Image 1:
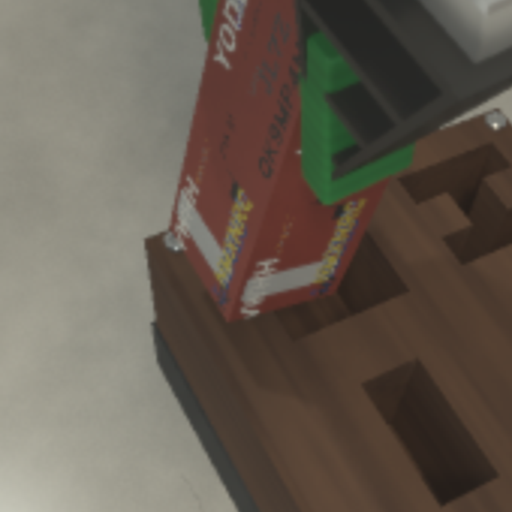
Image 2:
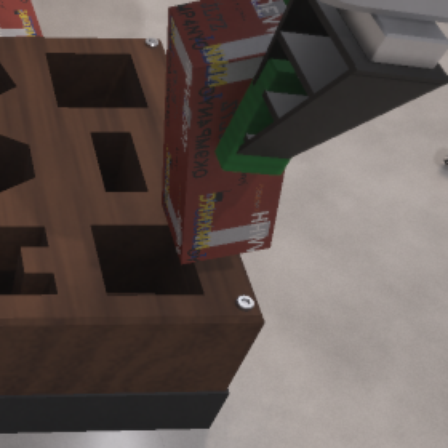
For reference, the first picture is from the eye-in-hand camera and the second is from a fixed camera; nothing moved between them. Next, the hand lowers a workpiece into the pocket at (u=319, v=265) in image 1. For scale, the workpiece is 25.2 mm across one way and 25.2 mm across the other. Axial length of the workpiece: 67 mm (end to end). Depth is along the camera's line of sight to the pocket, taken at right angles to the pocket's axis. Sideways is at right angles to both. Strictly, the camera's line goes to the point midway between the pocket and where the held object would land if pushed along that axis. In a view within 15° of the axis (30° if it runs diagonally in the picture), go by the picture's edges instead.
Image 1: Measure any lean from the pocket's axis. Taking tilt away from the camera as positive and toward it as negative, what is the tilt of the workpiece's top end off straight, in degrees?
+9°

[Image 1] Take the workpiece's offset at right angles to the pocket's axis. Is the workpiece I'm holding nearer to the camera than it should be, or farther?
It's nearer than it should be.

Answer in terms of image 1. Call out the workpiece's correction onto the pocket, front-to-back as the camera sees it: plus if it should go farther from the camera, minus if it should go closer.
+10.7 mm

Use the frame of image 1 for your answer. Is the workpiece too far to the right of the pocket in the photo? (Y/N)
N

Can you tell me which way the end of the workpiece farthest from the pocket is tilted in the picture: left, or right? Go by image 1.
Right
